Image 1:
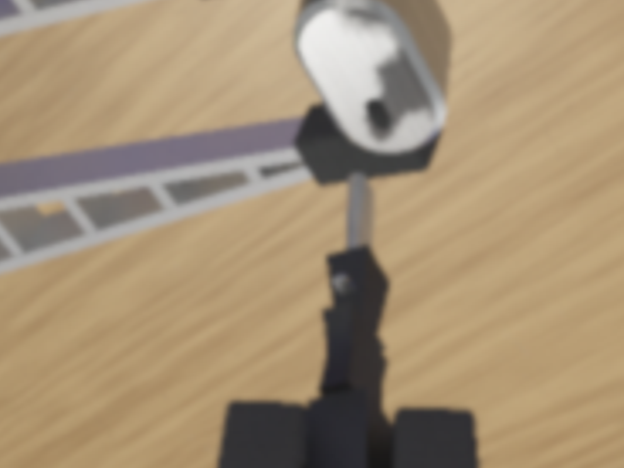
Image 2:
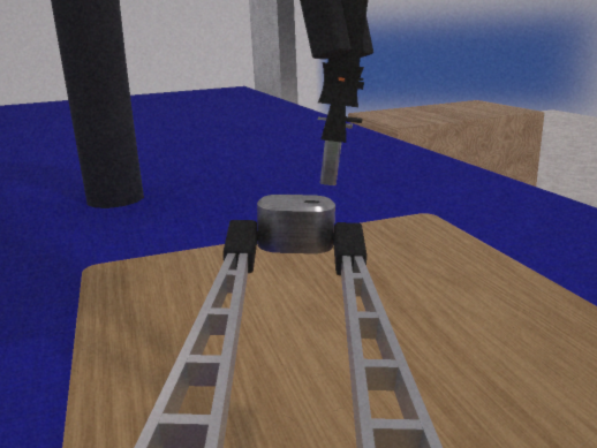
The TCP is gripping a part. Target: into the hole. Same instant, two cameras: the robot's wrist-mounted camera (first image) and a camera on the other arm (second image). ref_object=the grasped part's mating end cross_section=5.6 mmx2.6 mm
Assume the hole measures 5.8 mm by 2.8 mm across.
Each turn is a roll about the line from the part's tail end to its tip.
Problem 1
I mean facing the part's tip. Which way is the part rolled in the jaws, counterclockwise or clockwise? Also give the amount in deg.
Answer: clockwise, 23°
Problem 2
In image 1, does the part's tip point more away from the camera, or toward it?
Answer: away
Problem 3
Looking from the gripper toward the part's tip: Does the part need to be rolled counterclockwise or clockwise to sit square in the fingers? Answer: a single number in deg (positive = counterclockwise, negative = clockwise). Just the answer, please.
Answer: -23
